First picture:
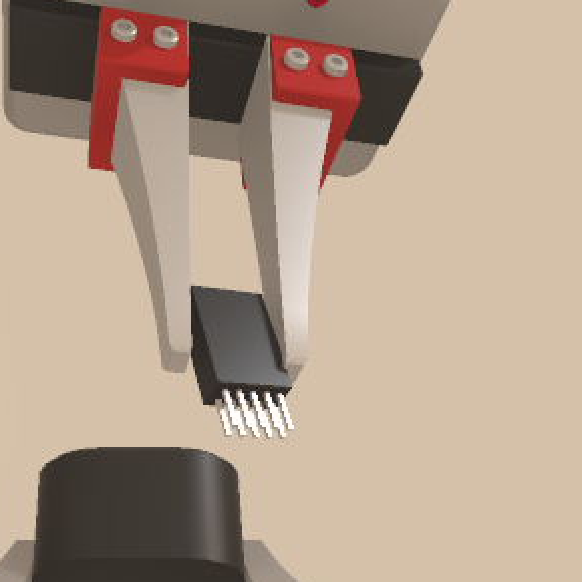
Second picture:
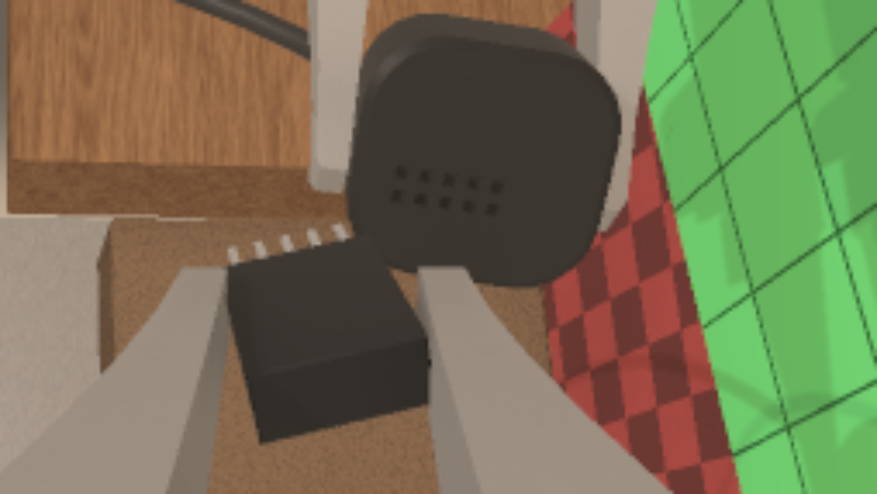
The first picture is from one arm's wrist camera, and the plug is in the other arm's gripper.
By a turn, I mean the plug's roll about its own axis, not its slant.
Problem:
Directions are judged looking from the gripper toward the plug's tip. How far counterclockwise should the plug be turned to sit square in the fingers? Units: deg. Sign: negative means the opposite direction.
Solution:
-10

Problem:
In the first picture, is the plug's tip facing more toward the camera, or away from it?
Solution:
toward
